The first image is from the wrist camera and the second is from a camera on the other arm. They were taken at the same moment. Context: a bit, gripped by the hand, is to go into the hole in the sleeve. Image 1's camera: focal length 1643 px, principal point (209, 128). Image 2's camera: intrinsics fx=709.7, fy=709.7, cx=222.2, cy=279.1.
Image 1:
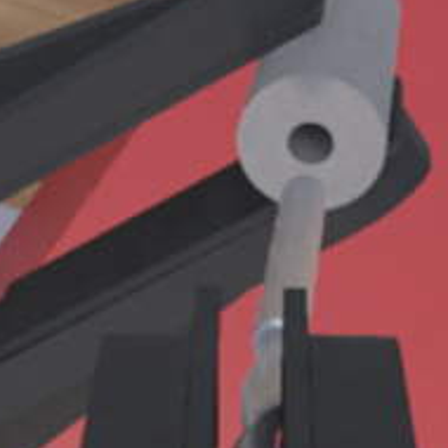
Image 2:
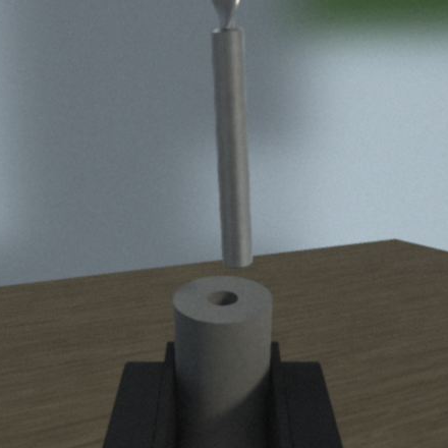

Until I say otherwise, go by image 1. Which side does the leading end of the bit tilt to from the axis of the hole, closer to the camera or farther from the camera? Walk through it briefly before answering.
If it were straight, the bit would be seen about 27° from end-on
It's seen about 22° from end-on
Its back end leans 27 - 22 = 5° closer to the camera, so its leading end points farther from the camera
=> farther
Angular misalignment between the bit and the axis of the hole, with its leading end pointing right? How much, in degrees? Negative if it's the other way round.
-1
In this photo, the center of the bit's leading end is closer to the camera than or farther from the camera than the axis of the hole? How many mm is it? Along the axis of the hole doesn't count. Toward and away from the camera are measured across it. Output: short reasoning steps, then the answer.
Image 1: leading end at (304, 194), hole at (310, 143)
Image 2: leading end at (237, 264), hole at (222, 298)
Let g be the gap along the axis, d the offset away from image 1's camera, and s the offset to the right in image 1
s ≈ 0.3 mm
In image 1 it looks 3.5 mm out along the axis: 0.42 g + 0.91 d = 3.5
In image 2 it looks 3.4 mm out along the axis: 0.88 g - 0.32 d + 0.35 s = 3.4
Solving: g = 4.4 mm, d = 1.8 mm
=> 1.8 mm farther
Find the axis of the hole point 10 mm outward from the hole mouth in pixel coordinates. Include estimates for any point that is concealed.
(297, 206)
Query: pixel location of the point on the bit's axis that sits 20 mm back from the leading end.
(282, 323)
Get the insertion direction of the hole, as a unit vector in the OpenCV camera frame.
[0.14, -0.40, 0.90]
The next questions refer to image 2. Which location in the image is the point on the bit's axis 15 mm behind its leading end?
(230, 116)
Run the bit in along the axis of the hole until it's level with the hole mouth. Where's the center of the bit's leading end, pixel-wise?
(237, 302)
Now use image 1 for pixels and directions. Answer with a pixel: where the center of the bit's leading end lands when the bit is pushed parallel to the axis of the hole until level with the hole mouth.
(310, 166)
